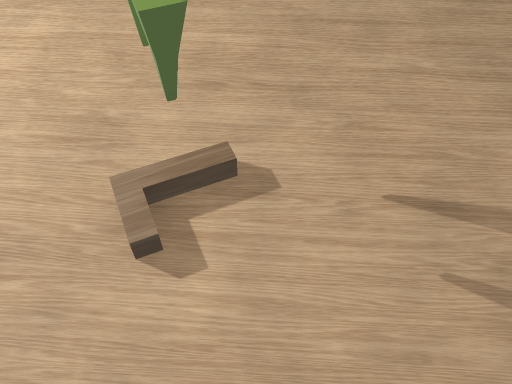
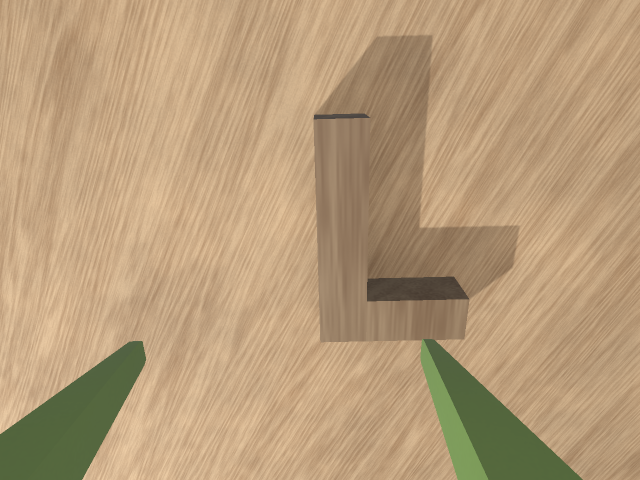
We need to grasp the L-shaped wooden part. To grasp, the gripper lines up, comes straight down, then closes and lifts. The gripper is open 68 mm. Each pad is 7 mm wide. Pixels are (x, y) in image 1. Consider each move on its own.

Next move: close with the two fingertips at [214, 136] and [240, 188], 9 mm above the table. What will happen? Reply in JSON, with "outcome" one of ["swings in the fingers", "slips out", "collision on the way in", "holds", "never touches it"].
{"outcome": "holds"}

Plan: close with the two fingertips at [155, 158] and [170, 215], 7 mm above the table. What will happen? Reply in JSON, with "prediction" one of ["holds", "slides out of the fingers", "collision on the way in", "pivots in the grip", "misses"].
{"prediction": "holds"}

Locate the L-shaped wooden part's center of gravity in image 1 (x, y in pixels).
[164, 190]

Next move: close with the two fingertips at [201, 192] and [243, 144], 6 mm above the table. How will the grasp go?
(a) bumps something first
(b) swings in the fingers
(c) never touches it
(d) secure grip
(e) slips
e

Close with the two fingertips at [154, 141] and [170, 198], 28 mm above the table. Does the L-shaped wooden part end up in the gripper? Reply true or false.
false

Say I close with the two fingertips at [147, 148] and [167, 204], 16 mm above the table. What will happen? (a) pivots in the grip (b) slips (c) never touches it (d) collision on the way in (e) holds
e

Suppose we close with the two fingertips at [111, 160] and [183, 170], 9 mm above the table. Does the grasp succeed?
No.

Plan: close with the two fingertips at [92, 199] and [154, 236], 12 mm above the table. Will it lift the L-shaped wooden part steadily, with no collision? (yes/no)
no

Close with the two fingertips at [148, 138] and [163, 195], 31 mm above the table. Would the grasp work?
No.
